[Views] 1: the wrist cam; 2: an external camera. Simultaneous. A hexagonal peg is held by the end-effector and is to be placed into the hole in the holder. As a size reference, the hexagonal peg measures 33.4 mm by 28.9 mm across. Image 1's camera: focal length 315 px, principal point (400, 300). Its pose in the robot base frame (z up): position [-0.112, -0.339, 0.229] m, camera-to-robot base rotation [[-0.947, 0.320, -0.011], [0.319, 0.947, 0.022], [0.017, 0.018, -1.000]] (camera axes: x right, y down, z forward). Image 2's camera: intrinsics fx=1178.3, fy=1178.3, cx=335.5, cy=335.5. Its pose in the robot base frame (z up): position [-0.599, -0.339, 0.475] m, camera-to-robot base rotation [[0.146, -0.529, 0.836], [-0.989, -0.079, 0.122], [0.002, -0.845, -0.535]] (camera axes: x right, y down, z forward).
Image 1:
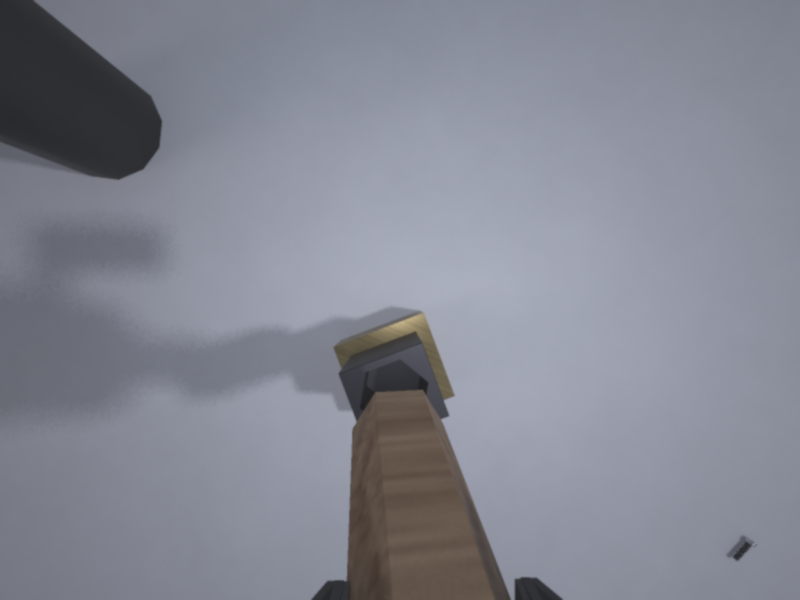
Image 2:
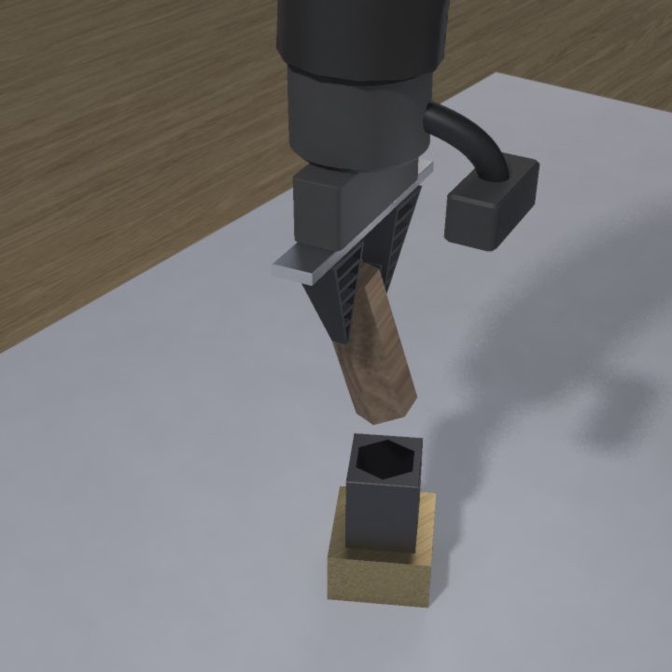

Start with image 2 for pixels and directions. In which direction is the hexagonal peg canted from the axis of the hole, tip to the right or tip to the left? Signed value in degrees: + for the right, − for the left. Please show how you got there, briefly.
Tip at (386, 405)
50 mm back along its center line: (361, 326)
If it were straight, that would be at (389, 324)
The difference has a component of 27.6 px to the left
At about 1.99 px/mm, that's 27.6 / 1.99 = 13.9 mm
Its rear end leans asin(13.9 / 50) = 16° that way, so its tip points to the right
Answer: +16
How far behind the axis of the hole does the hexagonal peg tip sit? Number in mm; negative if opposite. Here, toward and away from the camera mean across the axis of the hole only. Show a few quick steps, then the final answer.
Image 2: tip at (386, 405), hole at (385, 459)
Image 1: tip at (398, 426), hole at (394, 395)
Let g be the gap along the axis, d the offset away from image 2's camera, and s the offset to the right in image 2
s ≈ -0.1 mm
In image 2 it looks 28.0 mm out along the axis: 0.79 g + 0.62 d = 28.0
In image 1 it looks 1.6 mm across the axis (right is positive): -0.91 d - 0.41 s = 1.6
Solving: g = 36.8 mm, d = -1.7 mm
Answer: -1.7
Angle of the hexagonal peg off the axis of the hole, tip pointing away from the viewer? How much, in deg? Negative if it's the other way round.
-1
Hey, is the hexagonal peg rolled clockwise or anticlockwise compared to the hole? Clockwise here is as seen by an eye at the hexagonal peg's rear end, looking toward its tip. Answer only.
clockwise
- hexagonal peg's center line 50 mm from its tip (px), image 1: (425, 579)
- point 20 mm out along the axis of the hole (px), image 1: (394, 410)
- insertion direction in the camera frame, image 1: [-0.02, -0.02, 1.00]
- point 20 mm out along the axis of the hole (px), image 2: (386, 429)
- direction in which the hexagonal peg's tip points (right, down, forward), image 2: [0.27, 0.83, 0.49]
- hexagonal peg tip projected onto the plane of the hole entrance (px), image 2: (385, 461)
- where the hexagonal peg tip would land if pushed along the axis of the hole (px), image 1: (397, 394)
